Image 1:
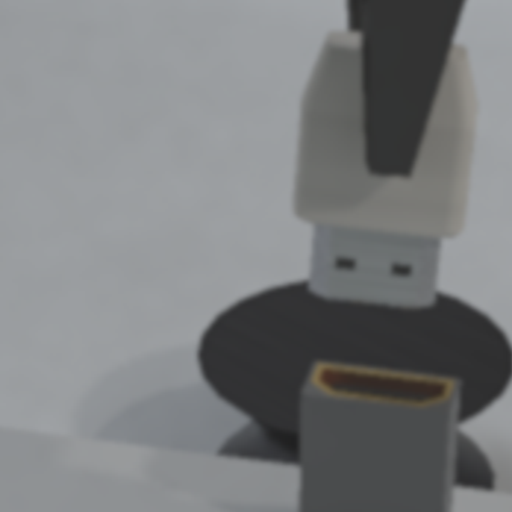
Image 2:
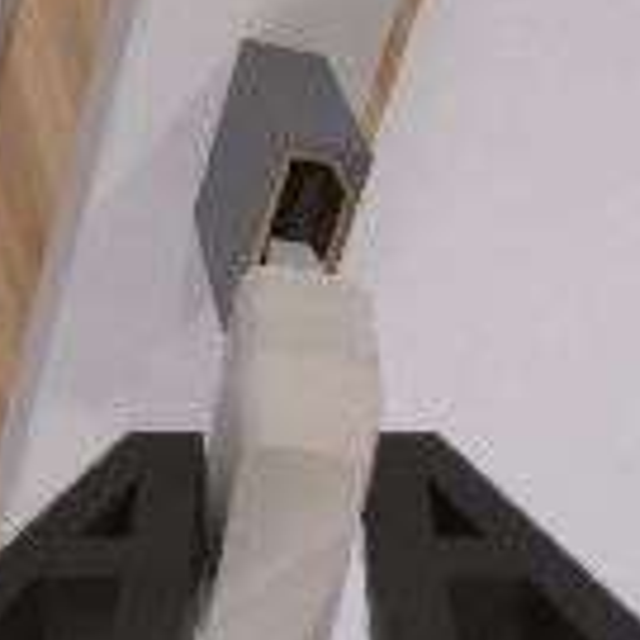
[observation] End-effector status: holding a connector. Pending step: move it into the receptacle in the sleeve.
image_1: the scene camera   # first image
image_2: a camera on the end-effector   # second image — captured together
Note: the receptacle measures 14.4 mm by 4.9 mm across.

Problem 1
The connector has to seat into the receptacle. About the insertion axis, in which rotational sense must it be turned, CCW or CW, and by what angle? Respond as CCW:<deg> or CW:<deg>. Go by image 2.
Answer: CW:5
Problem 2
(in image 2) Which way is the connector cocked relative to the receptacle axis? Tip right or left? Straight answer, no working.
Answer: Right
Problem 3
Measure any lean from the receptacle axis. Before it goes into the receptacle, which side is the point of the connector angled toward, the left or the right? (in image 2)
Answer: It's angled toward the right.
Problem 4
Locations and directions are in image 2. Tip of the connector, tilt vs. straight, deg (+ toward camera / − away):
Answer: -7°
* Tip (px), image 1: (371, 296)
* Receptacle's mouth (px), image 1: (381, 386)
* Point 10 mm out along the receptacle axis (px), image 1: (384, 308)
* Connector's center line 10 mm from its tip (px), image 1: (379, 210)
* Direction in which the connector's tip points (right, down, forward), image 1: [-0.10, 0.89, 0.44]
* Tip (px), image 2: (283, 331)
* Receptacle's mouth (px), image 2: (296, 246)
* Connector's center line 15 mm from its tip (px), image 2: (283, 441)
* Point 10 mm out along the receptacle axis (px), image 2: (319, 313)
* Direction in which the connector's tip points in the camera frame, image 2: [0.00, -0.39, 0.92]
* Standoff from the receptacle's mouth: 10.1 mm
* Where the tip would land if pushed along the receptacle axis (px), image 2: (262, 262)
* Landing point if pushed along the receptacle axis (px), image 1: (368, 374)
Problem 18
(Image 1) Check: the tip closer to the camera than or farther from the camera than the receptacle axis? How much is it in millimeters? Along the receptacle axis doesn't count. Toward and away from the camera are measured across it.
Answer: 2.4 mm farther
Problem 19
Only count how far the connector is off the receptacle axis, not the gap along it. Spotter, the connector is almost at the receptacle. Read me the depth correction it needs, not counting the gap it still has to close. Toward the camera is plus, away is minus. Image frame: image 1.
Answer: +2.4 mm
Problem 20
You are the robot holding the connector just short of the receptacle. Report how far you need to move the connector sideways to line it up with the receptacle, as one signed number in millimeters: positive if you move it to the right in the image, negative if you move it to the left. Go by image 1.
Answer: +1.5 mm
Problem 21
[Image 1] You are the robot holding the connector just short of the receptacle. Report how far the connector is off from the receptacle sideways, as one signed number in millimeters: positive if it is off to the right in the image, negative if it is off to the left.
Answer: -1.5 mm
